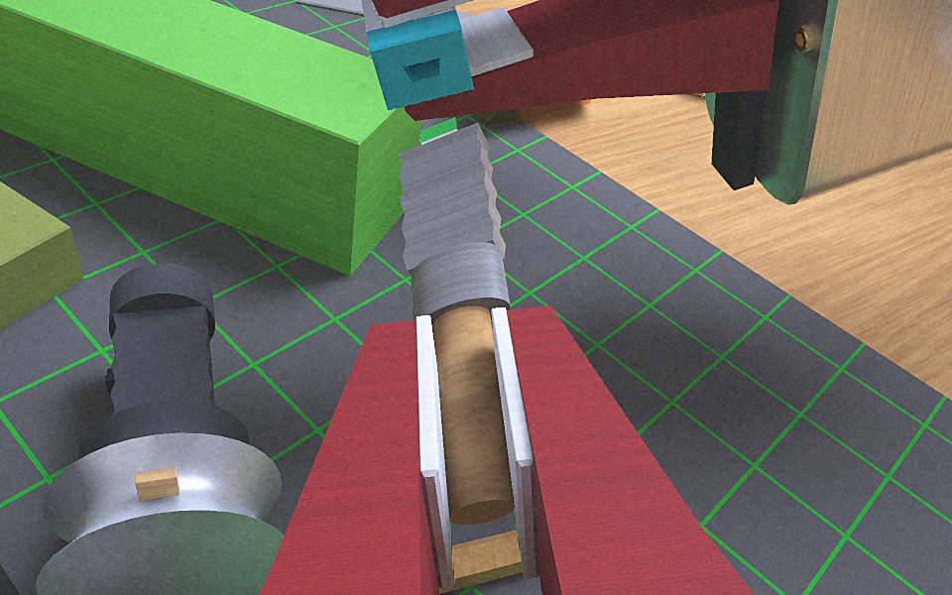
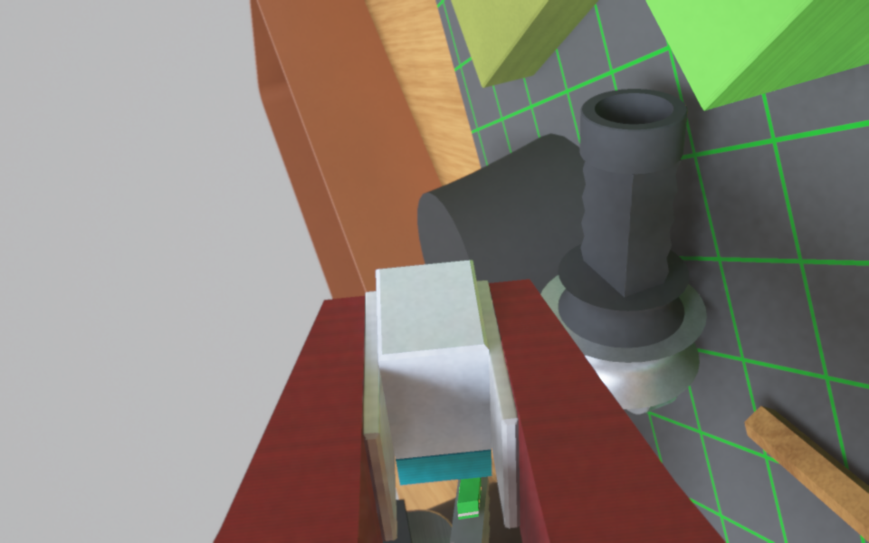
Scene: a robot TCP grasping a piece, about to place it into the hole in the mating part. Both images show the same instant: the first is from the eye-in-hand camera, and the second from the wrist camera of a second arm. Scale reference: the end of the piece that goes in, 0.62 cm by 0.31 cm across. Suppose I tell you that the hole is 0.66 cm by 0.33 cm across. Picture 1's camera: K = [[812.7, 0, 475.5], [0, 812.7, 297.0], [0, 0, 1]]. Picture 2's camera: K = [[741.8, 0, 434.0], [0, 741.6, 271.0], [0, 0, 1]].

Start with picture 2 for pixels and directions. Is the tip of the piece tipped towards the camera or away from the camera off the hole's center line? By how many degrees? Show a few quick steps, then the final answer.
Tip at [469, 486]
10 mm back along its center line: [471, 516]
If it were straight, that would be at [471, 520]
The difference has a component of 4.4 px away from the camera
At about 5.54 px/mm, that's 4.4 / 5.54 = 0.8 mm
Its tail end leans asin(0.8 / 10) = 5° that way, so its tip points towards the camera
So: towards, 5°

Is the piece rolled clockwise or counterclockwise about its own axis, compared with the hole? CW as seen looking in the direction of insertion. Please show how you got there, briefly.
Across its tip, its midline runs from [459, 485] to [479, 487]
Matched to the hole, that would run from [459, 487] to [479, 485]
So it's rolled about 13° counterclockwise
So: counterclockwise

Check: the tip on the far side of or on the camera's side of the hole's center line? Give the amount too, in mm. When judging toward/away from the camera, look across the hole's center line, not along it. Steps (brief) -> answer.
Picture 2: tip at [469, 486], hole at [441, 434]
Picture 1: tip at [441, 130], hole at [423, 70]
Let g be the gap along the axis, d the offset away from picture 2's camera, and s the offset to the right in picture 2
s ≈ 3.5 mm
In picture 2 it looks 8.2 mm out along the axis: 0.6 g - 0.8 d + 0.02 s = 8.2
In picture 1 it looks 0.6 mm across the axis (right is positive): -1.0 d + 0.04 s = 0.6
Solving: g = 12.9 mm, d = -0.5 mm
So: camera's side, 0.5 mm
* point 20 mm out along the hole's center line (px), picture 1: [439, 139]
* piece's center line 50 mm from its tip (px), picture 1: [467, 373]
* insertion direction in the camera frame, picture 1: [-0.17, -0.72, 0.67]
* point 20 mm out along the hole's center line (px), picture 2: [449, 509]
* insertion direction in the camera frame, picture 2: [-0.07, -0.75, -0.66]
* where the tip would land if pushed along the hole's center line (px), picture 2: [466, 435]
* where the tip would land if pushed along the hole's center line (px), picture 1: [431, 87]
